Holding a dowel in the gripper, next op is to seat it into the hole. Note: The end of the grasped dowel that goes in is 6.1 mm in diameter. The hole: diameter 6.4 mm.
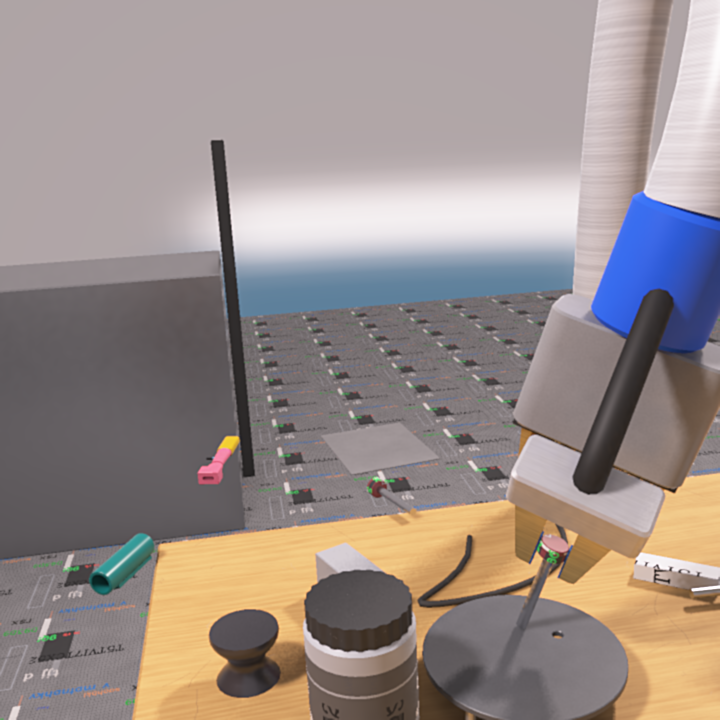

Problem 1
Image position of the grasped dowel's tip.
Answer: (521, 624)
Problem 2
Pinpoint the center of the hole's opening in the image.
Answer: (557, 634)
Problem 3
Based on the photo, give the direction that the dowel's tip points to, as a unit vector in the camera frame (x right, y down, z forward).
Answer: [-0.24, 0.89, 0.39]
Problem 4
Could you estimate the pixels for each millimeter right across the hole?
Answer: 1.8
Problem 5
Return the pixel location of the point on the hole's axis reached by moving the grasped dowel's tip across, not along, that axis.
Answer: (557, 632)
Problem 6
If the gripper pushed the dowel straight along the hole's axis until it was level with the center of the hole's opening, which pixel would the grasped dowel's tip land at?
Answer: (521, 627)
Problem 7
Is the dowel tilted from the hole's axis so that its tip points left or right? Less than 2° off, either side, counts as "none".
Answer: Left
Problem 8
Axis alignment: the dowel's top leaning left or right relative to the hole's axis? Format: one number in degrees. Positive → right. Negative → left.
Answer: 18
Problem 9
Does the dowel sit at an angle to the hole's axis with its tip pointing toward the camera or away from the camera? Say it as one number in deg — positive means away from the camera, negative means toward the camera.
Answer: 4
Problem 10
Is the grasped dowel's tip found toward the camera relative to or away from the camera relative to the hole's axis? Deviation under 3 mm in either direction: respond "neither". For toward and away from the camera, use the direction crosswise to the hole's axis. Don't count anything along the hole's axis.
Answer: Away
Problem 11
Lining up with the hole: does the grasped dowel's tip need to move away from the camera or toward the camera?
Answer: Toward
